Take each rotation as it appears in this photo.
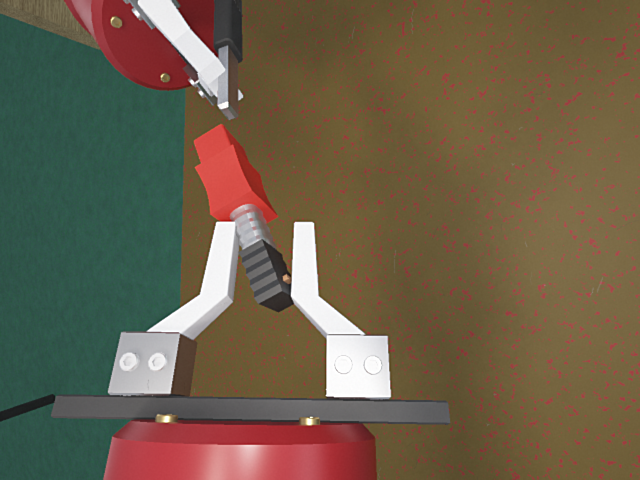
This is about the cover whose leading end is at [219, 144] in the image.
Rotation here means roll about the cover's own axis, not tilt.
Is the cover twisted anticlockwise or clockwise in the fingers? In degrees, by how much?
Anticlockwise, 19 deg
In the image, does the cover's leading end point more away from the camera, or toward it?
Away
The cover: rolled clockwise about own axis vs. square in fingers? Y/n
No
